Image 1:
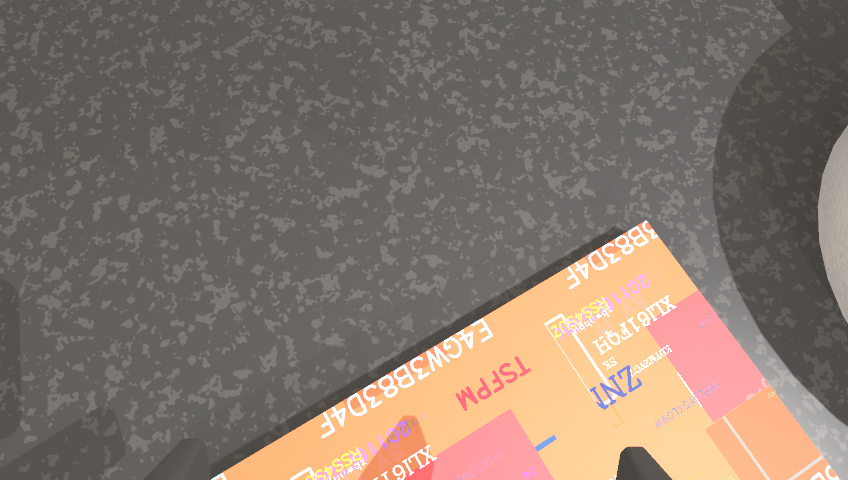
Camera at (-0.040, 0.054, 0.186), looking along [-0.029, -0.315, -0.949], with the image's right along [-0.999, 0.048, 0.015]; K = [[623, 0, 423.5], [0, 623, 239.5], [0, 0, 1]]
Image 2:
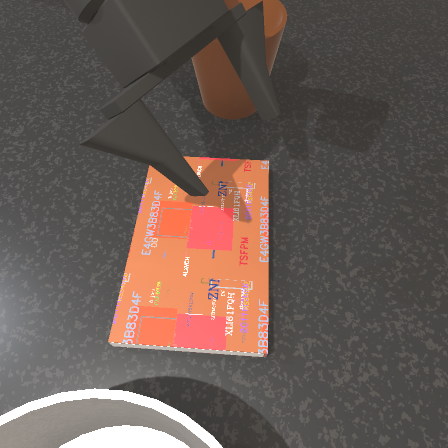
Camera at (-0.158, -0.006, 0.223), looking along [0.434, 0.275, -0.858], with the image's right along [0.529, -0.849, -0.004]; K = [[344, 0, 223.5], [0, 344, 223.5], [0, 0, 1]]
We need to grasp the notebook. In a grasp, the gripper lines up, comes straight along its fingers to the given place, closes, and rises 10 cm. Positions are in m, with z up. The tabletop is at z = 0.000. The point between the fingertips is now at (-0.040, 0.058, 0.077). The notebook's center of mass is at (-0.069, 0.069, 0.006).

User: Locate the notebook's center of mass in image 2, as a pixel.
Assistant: (200, 242)
